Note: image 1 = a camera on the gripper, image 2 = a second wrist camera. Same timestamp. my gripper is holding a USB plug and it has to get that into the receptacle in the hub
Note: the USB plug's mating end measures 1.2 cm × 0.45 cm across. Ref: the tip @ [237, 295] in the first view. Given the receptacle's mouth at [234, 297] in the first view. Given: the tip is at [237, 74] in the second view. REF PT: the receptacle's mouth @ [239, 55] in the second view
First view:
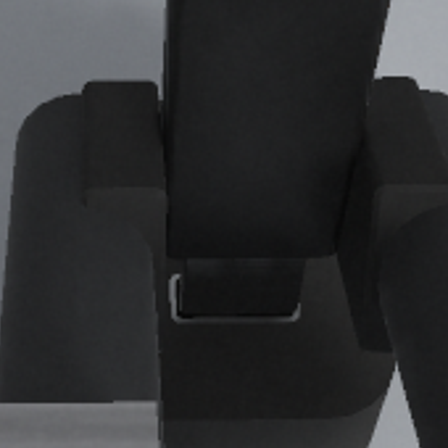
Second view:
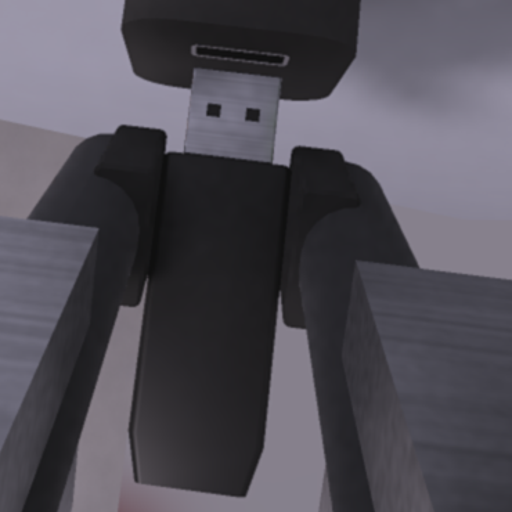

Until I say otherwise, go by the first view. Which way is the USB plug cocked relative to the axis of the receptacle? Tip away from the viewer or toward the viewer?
toward
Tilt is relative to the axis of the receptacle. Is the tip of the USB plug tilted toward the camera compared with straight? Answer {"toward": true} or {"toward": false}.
{"toward": true}
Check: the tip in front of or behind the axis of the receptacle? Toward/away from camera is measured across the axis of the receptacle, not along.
in front
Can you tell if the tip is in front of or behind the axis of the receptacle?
in front
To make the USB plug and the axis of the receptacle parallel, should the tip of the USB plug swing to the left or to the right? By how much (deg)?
0°
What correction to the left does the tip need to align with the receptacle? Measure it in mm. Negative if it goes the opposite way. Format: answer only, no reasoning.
0.3
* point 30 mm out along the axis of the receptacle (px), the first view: [256, 130]
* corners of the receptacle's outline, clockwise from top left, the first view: [174, 278], [290, 277], [294, 317], [176, 318]
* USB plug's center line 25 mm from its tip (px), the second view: [216, 257]
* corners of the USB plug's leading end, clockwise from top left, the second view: [194, 66], [281, 76], [279, 82], [194, 72]
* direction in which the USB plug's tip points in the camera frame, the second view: [0.12, -0.97, 0.19]
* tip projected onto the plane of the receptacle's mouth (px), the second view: [239, 52]
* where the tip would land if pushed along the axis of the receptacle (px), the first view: [235, 310]
